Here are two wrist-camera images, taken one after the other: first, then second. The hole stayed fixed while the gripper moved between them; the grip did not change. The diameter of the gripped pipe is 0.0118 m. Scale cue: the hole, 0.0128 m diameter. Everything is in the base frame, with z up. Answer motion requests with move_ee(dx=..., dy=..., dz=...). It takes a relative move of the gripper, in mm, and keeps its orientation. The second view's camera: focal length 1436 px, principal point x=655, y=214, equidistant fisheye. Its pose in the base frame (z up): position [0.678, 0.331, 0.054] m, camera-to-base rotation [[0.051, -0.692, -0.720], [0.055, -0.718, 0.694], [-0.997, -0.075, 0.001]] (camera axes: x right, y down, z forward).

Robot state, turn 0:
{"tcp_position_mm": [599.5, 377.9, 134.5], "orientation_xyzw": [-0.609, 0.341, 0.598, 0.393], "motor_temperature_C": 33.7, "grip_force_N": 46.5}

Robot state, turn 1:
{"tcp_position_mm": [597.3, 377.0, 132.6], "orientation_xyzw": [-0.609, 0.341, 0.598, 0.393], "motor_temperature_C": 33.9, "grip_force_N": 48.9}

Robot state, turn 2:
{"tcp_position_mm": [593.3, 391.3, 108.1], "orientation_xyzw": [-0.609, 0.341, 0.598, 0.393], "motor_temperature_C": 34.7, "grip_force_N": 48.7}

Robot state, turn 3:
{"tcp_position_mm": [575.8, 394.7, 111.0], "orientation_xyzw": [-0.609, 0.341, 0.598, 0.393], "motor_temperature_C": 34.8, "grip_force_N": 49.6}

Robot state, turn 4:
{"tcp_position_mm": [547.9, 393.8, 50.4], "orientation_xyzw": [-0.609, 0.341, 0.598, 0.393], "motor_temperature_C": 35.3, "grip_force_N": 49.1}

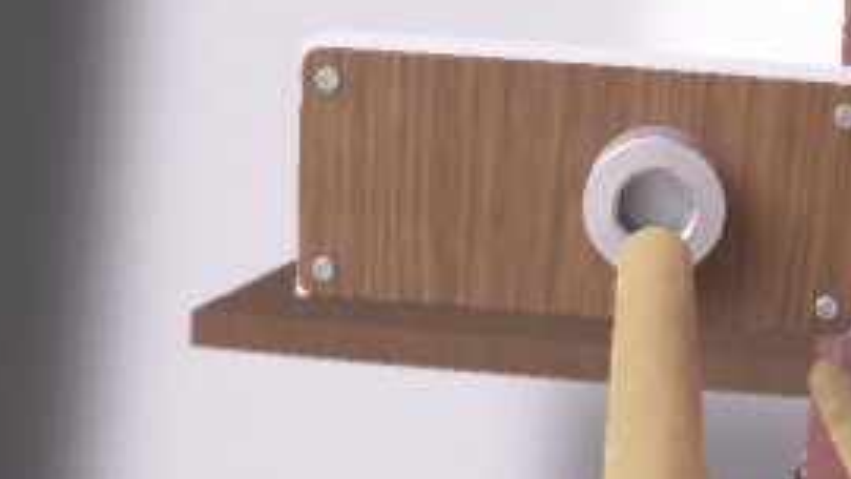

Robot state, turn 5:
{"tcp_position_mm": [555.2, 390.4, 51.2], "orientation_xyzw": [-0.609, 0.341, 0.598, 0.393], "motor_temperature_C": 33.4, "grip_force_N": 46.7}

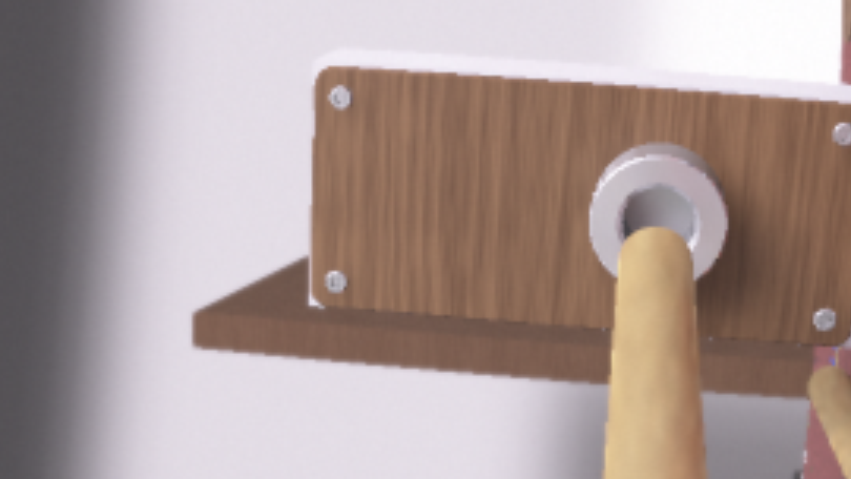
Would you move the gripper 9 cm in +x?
move_ee(dx=90.0, dy=0.0, dz=0.0)
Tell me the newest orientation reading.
[-0.609, 0.341, 0.598, 0.393]
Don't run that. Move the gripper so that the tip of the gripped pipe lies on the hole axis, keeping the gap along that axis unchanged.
move_ee(dx=1.0, dy=0.7, dz=0.0)
